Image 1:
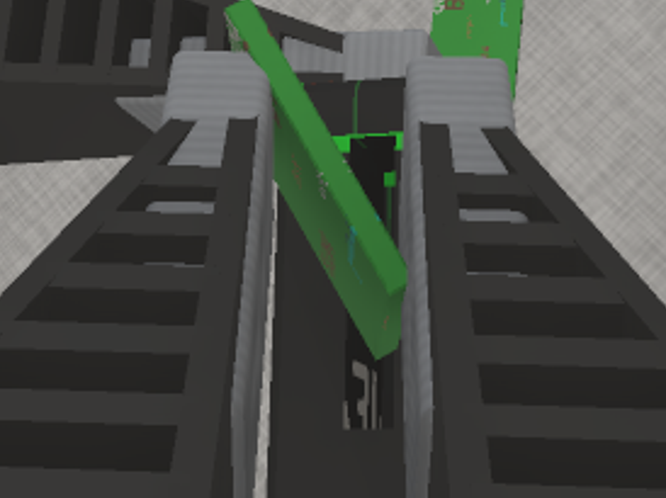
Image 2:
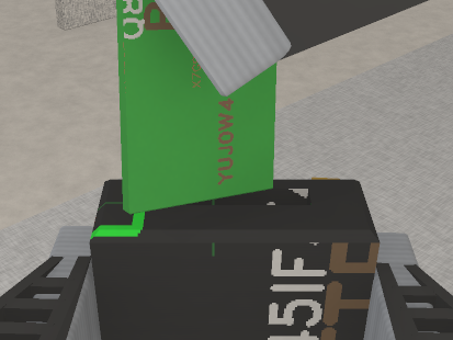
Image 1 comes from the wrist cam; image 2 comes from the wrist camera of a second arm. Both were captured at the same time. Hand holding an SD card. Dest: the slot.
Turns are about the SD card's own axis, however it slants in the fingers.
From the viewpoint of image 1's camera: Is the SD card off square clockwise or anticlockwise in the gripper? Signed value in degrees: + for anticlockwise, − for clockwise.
+31

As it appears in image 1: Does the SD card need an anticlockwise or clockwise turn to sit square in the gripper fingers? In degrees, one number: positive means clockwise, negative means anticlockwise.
+31

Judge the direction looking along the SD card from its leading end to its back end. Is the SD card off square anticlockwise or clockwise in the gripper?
clockwise

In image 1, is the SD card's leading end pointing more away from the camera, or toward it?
away

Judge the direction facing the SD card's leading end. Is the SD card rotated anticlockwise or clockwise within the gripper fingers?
clockwise
